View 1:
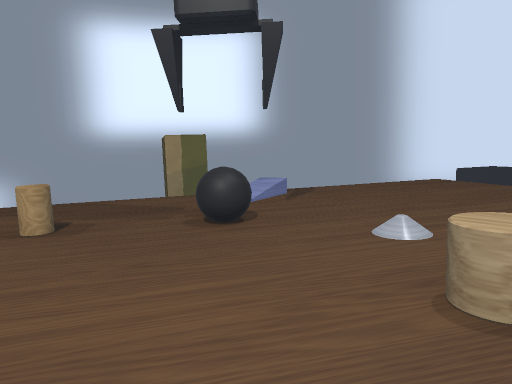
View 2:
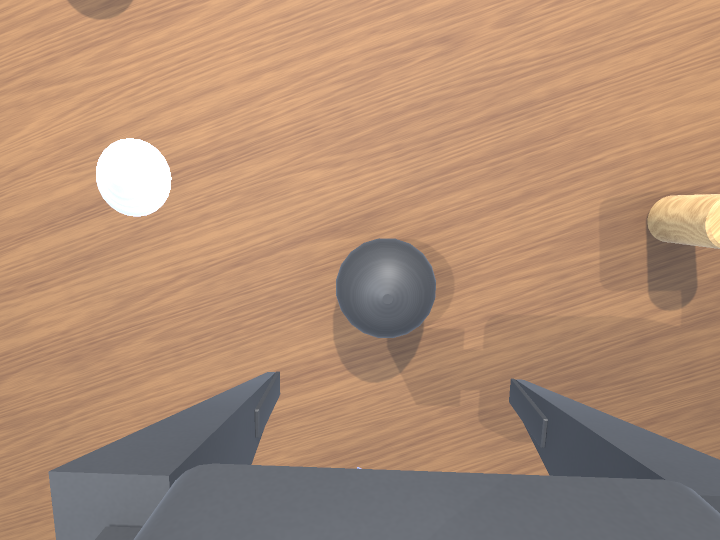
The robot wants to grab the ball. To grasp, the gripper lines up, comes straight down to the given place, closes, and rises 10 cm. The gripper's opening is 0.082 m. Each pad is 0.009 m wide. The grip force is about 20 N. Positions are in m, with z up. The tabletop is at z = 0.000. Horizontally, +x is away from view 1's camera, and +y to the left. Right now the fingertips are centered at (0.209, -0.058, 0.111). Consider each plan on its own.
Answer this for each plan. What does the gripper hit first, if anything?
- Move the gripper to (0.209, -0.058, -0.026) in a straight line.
The table
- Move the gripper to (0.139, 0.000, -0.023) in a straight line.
The ball
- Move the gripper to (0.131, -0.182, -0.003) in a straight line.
The cone
